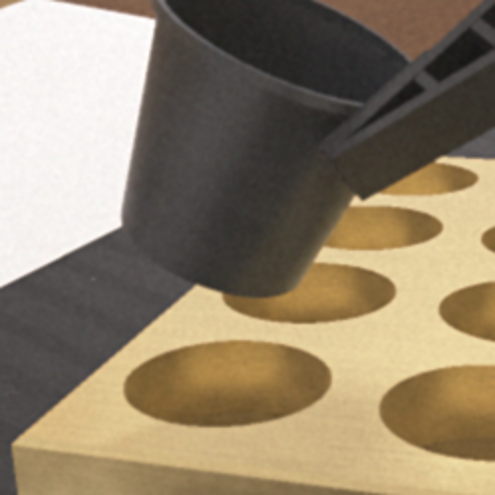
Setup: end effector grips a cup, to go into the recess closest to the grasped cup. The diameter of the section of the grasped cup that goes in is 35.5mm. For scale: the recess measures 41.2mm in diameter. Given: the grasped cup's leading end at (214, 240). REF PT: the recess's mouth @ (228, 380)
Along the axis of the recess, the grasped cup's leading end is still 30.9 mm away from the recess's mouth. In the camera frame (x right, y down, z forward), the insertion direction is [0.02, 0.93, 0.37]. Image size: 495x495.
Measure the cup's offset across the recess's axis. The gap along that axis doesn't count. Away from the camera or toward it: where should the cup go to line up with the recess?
Away from it
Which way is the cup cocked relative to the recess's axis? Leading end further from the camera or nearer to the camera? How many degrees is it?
Further, 12°
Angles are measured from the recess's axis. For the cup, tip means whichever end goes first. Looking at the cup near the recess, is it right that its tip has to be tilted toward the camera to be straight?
Yes
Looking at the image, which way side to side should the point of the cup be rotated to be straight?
Right
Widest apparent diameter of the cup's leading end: 195 px
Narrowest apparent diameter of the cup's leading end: 89 px
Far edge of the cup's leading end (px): (218, 197)
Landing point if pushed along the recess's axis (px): (223, 393)
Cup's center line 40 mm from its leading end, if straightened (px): (200, 17)
